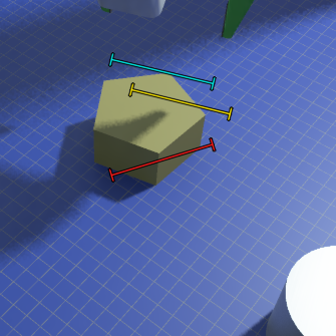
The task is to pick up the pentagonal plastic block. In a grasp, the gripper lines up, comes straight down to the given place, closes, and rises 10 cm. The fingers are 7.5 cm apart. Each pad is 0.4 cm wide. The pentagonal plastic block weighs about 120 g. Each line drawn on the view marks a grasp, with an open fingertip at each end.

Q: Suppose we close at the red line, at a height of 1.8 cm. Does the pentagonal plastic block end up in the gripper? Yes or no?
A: No
